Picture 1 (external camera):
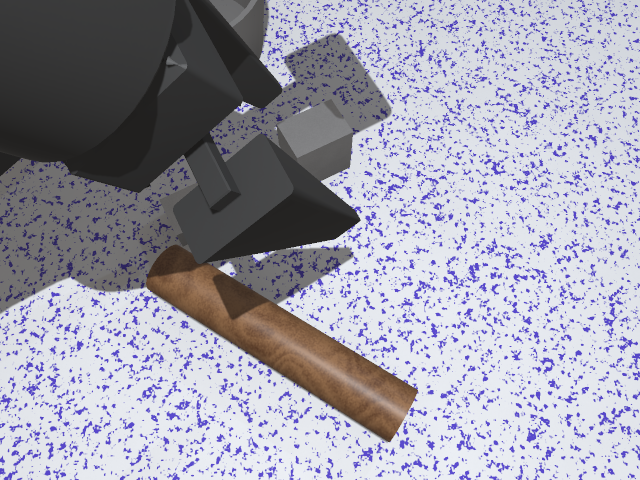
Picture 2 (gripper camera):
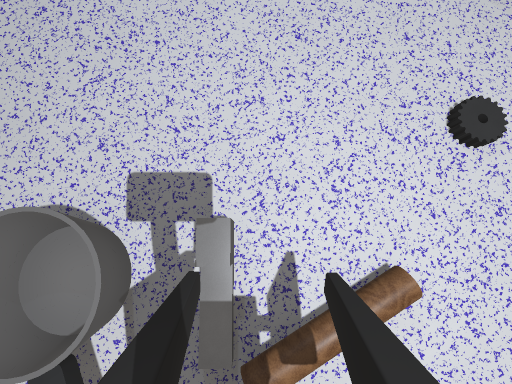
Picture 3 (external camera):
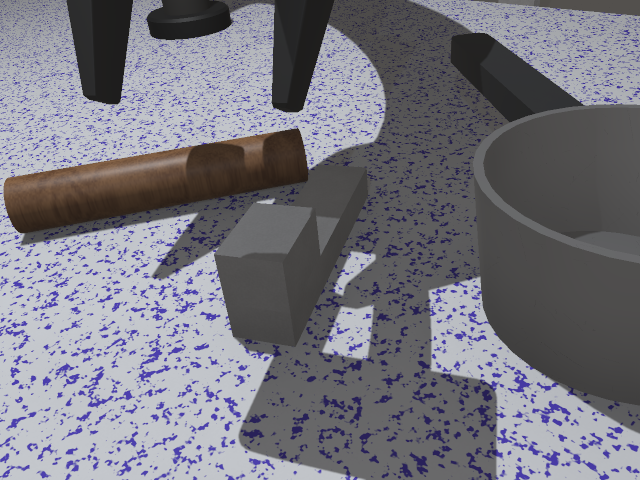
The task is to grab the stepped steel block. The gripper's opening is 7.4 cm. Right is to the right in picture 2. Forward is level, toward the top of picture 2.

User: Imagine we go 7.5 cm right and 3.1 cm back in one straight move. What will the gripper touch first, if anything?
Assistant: Nothing
